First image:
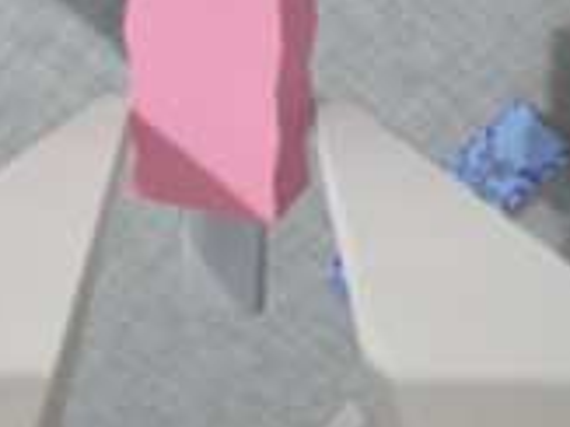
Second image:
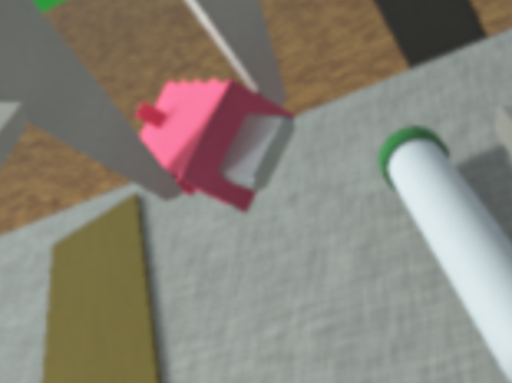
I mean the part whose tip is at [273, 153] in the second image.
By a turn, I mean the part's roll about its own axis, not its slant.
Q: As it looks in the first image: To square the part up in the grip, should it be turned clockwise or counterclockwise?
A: Counterclockwise
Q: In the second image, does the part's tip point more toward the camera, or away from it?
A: Toward
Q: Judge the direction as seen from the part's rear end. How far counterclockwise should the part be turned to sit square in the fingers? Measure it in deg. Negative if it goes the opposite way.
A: +23
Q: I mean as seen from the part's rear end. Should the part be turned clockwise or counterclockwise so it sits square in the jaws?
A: Counterclockwise
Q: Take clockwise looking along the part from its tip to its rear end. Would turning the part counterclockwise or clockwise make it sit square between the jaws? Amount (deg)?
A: Clockwise, 23°
